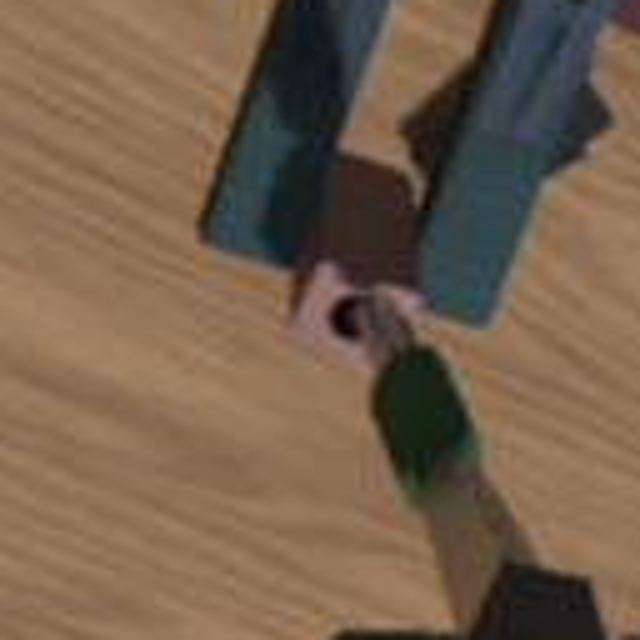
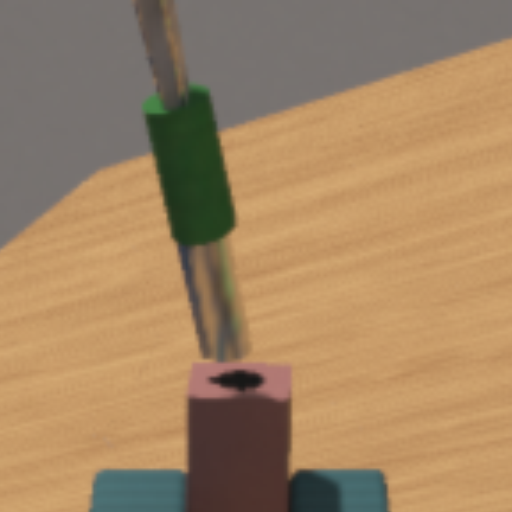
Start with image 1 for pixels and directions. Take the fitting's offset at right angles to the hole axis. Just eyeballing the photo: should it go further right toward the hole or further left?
It should go further left.

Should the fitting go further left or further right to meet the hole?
left

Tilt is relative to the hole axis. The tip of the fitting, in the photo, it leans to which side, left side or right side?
left

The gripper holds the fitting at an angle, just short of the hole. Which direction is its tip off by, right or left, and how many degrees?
Left, 11.5 degrees

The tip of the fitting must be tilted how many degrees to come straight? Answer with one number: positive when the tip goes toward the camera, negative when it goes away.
-2.4°

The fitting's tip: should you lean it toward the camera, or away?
away

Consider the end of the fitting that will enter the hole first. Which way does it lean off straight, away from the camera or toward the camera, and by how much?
Toward the camera, 2.4°

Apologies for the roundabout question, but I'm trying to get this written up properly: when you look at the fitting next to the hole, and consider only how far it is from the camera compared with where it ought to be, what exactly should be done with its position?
Move it farther from the camera
